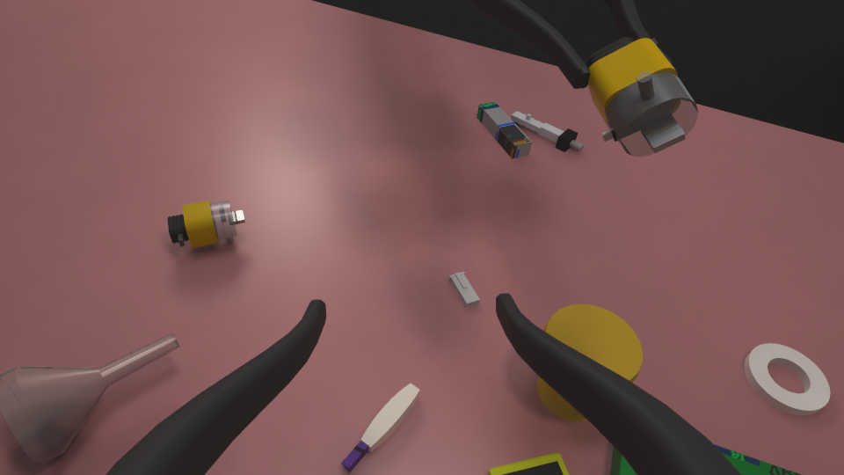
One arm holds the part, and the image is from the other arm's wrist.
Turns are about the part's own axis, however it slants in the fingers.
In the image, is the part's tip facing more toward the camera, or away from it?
Toward

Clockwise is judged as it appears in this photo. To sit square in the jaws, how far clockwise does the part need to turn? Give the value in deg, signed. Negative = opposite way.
+31

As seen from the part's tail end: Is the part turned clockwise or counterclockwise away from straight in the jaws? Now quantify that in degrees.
Clockwise, 31°
